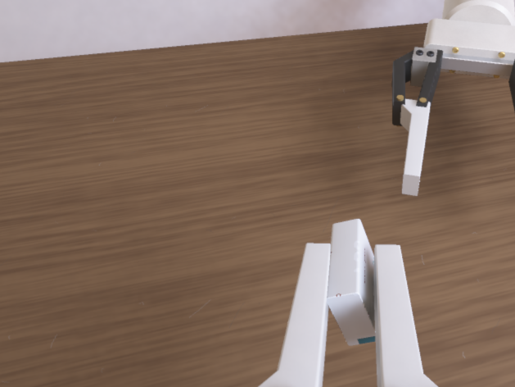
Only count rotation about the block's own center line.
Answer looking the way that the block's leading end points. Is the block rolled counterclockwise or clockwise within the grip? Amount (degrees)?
17° counterclockwise

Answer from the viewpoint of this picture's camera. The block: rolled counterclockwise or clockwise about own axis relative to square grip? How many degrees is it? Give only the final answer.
17° counterclockwise

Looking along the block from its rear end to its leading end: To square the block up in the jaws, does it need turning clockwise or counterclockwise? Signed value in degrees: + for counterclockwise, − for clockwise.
-17

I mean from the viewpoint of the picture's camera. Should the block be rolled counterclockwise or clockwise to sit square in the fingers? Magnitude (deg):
17° clockwise
